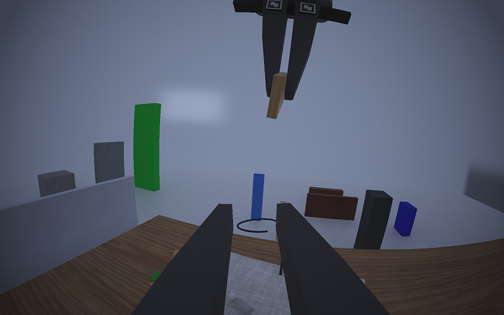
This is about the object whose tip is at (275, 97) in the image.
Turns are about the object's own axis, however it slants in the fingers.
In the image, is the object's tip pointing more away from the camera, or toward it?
Toward
